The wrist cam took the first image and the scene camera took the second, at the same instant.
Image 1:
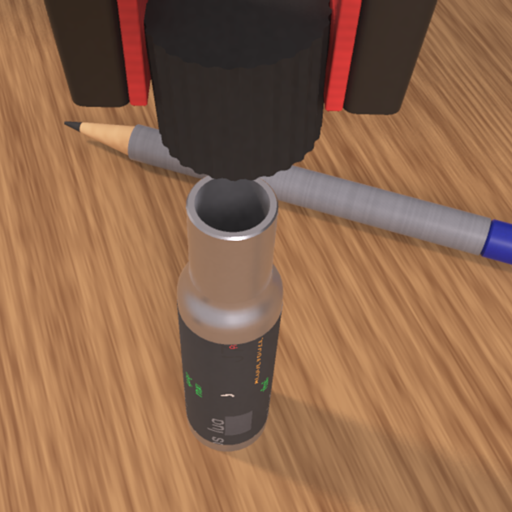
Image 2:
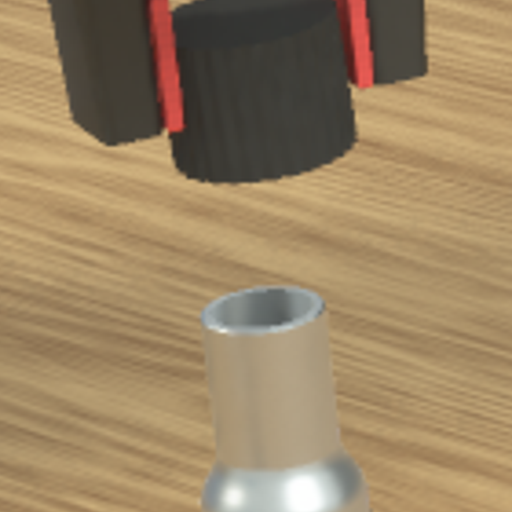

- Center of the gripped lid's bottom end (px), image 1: [240, 122]
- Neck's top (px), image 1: [232, 203]
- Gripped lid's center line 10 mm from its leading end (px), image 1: [238, 55]
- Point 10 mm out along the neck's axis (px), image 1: [233, 156]
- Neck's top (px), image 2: [262, 308]
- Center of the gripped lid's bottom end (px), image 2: [266, 149]
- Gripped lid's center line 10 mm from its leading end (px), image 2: [252, 67]
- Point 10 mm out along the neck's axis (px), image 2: [253, 227]
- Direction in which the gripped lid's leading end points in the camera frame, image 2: [0.11, 0.92, 0.38]
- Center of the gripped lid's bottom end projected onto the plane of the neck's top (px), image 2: [285, 319]
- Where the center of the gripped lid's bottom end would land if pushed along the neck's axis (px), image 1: [236, 227]
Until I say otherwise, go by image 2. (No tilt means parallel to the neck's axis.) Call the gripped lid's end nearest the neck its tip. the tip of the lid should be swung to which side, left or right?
left
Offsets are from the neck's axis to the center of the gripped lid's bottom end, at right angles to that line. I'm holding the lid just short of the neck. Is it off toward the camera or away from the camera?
It's off toward the camera.
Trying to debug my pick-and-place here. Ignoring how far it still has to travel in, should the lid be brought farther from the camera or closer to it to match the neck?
Farther
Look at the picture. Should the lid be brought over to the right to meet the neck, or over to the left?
left
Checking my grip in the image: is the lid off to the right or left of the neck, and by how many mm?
Right, 2.4 mm
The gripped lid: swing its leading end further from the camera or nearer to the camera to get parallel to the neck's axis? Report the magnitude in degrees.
0°
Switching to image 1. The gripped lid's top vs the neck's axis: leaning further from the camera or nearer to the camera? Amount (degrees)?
1° further
